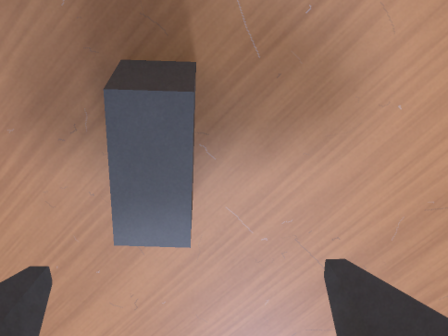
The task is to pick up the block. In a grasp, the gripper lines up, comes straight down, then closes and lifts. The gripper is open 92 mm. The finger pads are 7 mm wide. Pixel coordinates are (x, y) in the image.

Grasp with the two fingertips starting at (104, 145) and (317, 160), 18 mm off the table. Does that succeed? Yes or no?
Yes
